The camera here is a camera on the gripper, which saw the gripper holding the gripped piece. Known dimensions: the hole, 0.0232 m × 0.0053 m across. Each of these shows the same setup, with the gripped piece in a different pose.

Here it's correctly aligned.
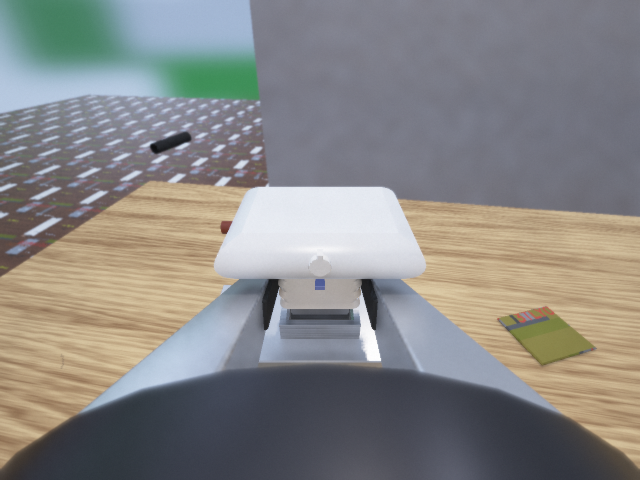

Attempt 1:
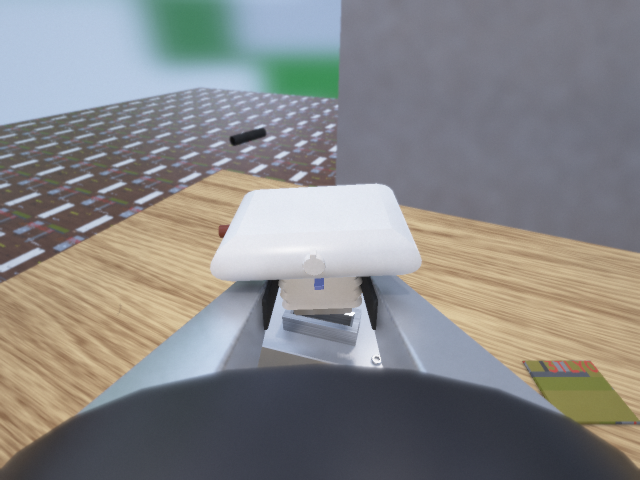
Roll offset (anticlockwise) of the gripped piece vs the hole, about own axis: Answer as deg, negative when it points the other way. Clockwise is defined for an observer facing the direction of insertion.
15
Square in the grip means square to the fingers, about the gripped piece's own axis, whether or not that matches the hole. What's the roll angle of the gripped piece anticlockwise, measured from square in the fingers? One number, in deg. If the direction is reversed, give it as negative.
-1
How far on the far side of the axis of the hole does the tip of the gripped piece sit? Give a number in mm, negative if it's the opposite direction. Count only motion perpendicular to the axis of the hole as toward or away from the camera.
-4.0
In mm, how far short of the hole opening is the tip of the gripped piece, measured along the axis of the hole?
5.6 mm

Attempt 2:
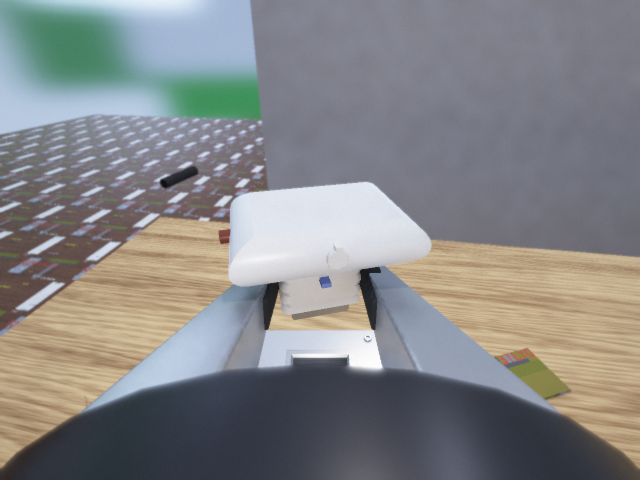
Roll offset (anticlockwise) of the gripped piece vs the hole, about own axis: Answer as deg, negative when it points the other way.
14
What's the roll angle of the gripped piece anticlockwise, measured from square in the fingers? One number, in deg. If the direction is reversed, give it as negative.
14
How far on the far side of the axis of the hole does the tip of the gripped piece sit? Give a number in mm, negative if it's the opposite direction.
-0.2
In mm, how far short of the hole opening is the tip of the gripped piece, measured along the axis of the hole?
29.0 mm

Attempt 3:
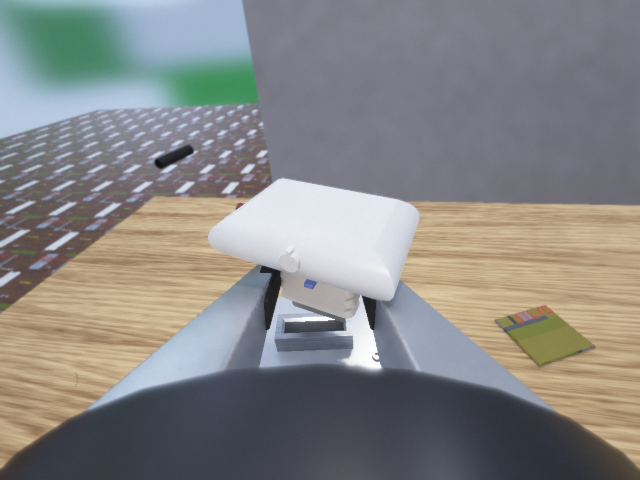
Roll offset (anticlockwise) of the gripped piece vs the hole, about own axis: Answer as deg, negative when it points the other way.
-24
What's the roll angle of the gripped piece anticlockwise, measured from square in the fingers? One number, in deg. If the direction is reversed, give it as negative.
-24
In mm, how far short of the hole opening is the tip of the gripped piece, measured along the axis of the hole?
7.5 mm

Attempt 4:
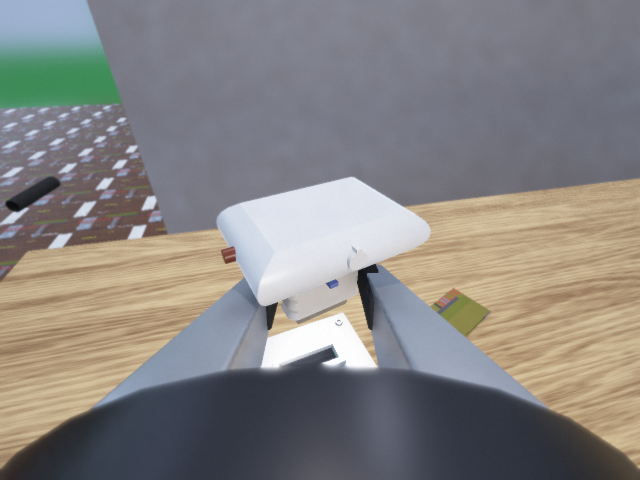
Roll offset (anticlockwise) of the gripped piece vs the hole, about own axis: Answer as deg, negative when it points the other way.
6
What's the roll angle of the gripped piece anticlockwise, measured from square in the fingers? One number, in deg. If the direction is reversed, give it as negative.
30
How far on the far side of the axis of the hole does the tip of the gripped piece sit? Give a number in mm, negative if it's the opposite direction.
2.3
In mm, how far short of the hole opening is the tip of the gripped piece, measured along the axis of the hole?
28.5 mm
